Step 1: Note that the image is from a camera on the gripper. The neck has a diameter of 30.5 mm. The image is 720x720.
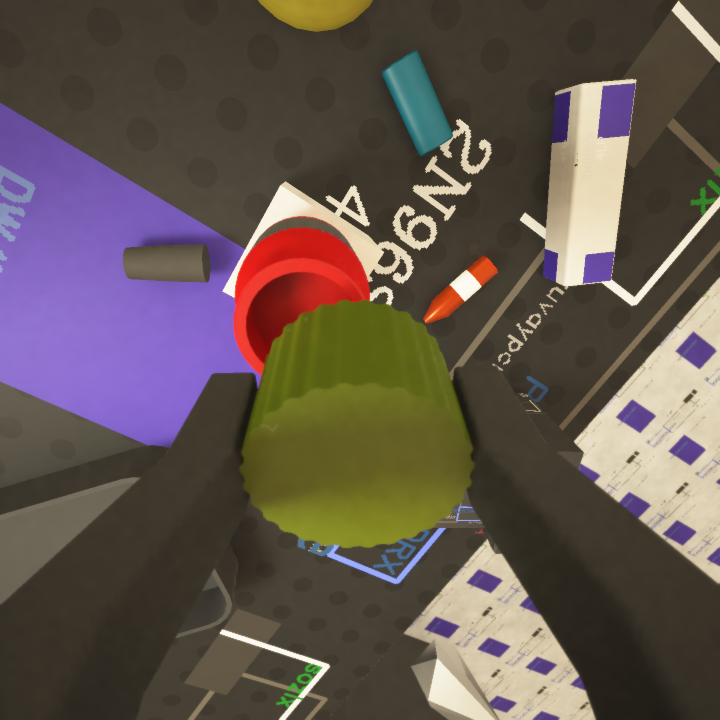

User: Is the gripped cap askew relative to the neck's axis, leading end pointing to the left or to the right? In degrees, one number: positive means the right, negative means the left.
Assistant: 6
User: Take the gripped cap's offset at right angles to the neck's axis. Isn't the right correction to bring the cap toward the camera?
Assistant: Yes
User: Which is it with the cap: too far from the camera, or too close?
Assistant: Too far from the camera, 9 mm.
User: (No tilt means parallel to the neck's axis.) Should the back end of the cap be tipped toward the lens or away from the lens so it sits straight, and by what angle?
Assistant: Toward the lens, 10°
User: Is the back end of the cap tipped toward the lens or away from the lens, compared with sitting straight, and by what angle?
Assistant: Away from the lens, 10°
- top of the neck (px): (303, 327)
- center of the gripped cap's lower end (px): (355, 381)
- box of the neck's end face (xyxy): [236, 262, 368, 386]
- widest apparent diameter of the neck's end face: 132 px
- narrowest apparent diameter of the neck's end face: 124 px
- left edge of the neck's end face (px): (237, 335)
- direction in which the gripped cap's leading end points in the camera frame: [-0.02, -0.55, 0.83]
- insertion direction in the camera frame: [-0.11, -0.38, 0.92]
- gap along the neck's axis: 11 mm
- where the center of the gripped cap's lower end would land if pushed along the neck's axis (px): (350, 360)
